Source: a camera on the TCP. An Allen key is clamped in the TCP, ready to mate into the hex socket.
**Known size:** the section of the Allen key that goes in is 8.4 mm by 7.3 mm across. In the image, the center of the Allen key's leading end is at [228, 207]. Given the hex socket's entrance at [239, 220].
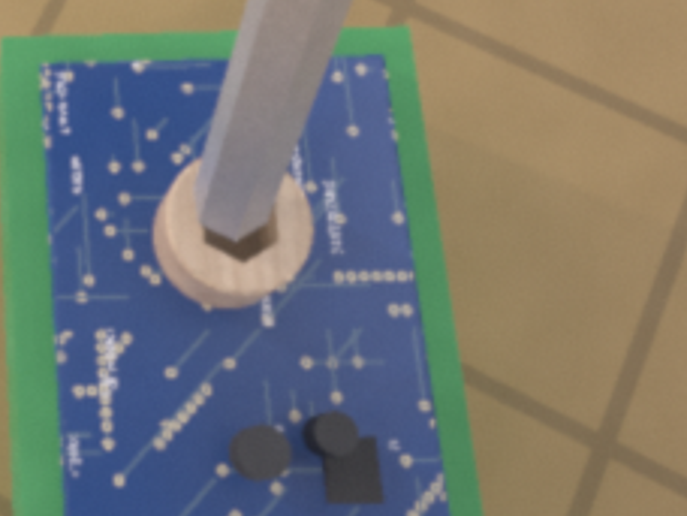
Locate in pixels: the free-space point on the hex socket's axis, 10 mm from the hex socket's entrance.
[256, 202]

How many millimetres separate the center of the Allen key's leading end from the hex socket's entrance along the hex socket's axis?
Unclear when looking along the axis: roughly 0 to 12 mm. A side view would help.

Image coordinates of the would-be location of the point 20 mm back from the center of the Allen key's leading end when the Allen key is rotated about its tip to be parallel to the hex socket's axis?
[264, 166]

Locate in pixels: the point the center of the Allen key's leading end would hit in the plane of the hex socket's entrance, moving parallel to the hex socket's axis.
[226, 210]

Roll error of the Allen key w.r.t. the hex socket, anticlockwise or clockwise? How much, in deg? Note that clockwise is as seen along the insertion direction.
0°

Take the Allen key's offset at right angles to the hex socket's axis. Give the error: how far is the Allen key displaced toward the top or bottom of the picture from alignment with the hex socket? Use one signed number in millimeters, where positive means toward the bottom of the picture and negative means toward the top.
-1.1 mm

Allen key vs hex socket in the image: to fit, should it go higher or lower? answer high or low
low

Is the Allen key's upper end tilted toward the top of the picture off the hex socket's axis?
yes

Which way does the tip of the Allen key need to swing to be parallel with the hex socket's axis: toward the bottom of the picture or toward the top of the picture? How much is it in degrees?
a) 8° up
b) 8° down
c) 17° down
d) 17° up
d

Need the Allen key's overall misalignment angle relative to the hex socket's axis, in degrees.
17°

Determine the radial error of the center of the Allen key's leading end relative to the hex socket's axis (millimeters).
1.7 mm
